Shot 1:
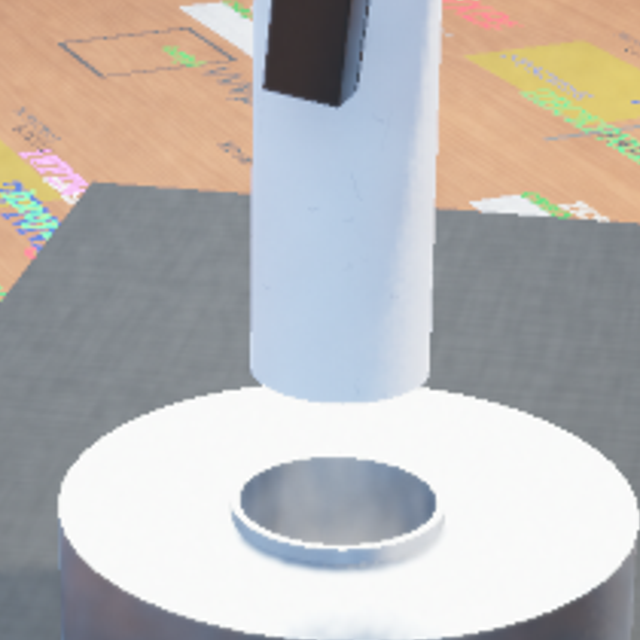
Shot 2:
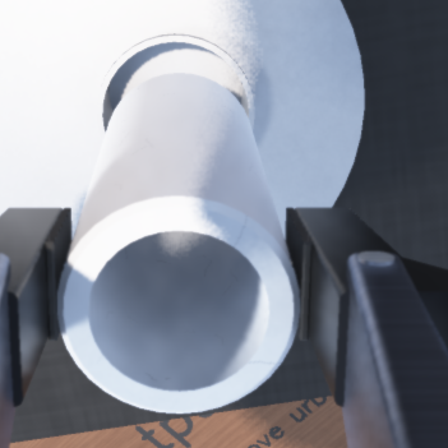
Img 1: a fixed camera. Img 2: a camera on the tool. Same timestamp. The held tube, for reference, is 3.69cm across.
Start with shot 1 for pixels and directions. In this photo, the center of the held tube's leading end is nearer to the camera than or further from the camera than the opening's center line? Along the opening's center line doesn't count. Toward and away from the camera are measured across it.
Nearer
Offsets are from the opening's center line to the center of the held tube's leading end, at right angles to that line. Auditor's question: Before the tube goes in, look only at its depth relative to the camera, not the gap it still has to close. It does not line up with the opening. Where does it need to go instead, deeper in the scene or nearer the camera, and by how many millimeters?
Deeper in the scene, 1 mm
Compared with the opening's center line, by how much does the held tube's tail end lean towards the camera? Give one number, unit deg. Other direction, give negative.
0
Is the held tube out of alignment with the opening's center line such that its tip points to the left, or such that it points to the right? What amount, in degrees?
0°
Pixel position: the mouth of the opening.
(337, 499)
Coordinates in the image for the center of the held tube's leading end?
(339, 367)
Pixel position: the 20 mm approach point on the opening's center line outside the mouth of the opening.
(339, 412)
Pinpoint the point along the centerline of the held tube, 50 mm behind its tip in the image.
(344, 138)
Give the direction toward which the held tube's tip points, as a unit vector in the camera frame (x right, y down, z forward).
[0.00, 0.94, 0.35]
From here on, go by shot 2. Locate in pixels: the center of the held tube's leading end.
(179, 145)
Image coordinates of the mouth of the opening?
(175, 115)
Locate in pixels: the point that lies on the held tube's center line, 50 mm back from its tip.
(179, 219)
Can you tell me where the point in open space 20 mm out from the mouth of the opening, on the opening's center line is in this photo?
(175, 134)
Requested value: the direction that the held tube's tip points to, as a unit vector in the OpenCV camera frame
[0.00, -0.35, 0.94]
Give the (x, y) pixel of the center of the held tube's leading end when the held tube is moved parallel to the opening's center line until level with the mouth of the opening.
(179, 114)
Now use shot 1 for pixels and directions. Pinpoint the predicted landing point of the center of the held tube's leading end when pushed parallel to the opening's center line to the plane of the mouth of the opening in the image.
(336, 501)
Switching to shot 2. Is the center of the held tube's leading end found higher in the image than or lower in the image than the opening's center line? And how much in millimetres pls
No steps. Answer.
0 mm
